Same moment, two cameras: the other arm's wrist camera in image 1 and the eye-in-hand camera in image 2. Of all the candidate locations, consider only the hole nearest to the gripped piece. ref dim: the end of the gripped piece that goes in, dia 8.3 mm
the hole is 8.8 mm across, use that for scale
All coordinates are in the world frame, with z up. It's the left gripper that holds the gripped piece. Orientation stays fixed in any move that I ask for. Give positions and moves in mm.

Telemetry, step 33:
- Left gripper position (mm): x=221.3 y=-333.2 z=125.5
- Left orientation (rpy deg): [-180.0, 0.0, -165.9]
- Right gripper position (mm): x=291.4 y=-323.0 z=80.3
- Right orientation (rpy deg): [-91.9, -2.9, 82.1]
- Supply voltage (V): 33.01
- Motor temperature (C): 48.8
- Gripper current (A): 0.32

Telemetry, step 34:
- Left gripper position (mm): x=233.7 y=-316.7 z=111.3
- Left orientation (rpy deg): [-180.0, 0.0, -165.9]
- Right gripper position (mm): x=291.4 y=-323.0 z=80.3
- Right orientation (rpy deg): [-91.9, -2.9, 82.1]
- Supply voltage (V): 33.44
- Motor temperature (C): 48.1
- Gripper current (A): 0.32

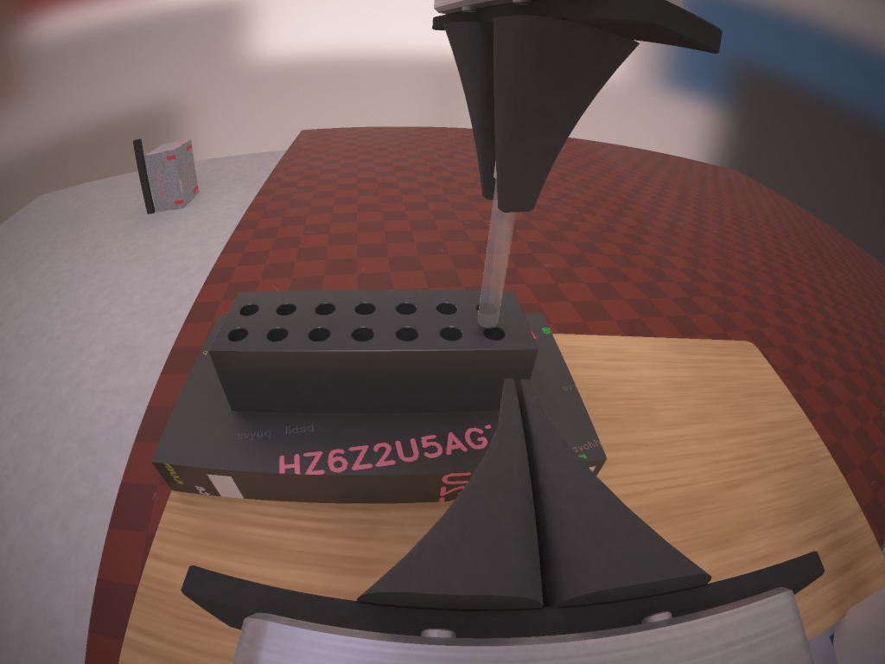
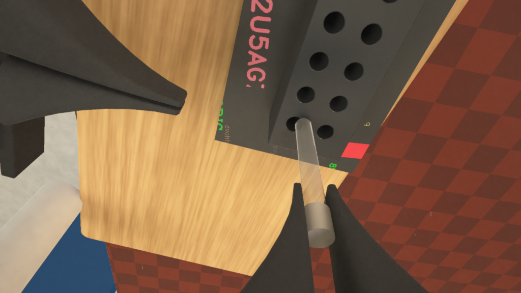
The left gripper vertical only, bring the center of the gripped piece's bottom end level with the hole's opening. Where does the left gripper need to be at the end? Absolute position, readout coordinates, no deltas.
x=233.7 y=-316.7 z=108.8

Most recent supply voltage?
33.44 V

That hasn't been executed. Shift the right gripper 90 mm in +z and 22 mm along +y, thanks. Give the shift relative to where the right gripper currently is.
x=0.0 y=22.0 z=90.0
